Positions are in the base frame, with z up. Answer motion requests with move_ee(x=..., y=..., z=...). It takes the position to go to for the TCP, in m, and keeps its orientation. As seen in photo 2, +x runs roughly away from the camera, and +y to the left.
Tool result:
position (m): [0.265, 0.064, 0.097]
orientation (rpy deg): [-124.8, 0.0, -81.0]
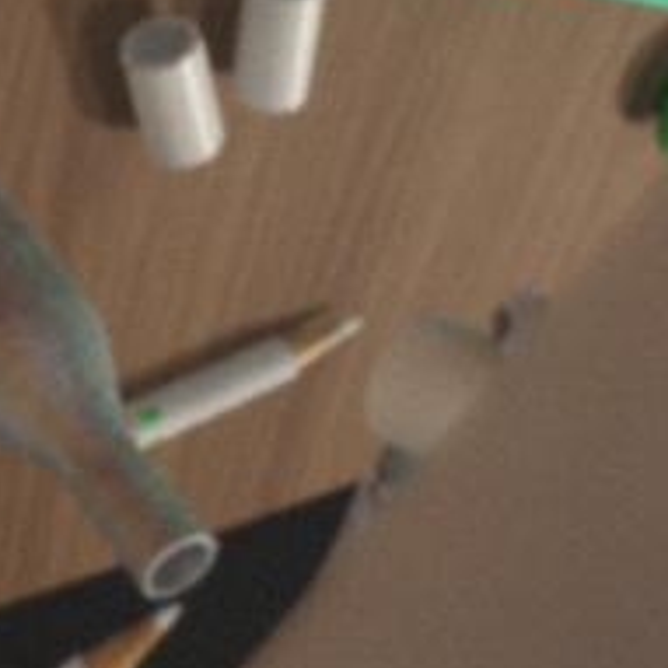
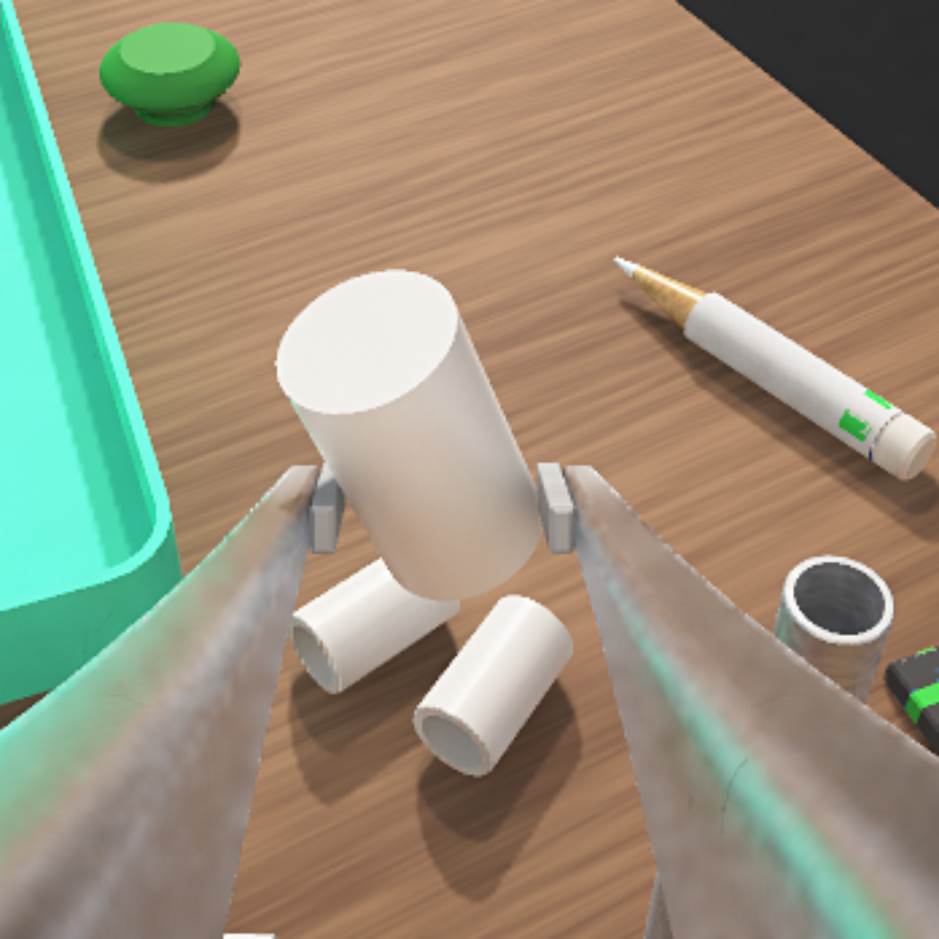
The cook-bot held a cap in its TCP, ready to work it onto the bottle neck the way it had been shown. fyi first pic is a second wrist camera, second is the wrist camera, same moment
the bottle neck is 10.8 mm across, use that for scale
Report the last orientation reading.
[-124.8, 0.0, -81.0]

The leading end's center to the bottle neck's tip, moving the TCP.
move_ee(x=0.267, y=0.027, z=0.091)
